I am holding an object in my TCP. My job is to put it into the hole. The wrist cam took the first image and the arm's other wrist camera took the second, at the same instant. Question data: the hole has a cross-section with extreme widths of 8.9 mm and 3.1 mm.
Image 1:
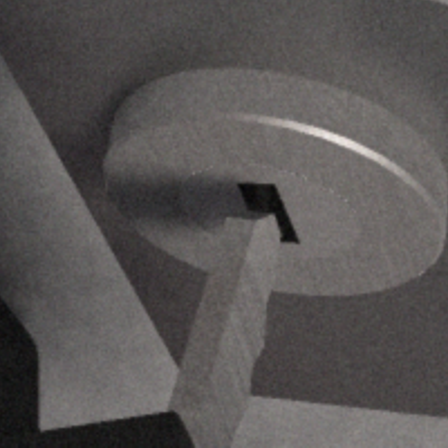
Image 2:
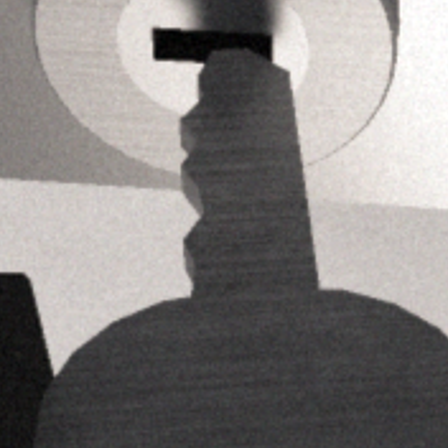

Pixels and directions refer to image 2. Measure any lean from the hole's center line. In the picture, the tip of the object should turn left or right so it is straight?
right

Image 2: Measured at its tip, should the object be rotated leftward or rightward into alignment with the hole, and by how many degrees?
Rightward, 8.9°

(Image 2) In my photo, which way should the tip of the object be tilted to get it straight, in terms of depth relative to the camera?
Toward the camera

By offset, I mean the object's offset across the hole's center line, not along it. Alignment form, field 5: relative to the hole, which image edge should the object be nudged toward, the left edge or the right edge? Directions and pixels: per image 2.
Left edge
